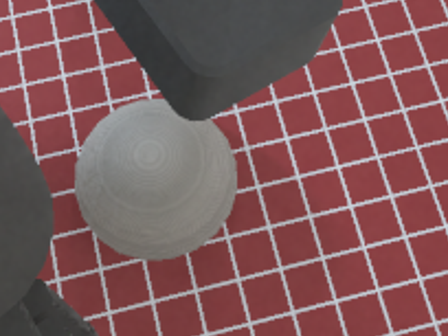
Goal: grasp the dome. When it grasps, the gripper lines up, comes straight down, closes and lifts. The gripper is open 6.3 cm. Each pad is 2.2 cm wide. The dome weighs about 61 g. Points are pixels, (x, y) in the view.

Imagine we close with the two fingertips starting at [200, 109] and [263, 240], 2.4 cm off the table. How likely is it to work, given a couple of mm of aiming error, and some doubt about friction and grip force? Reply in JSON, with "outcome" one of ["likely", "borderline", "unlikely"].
{"outcome": "unlikely"}
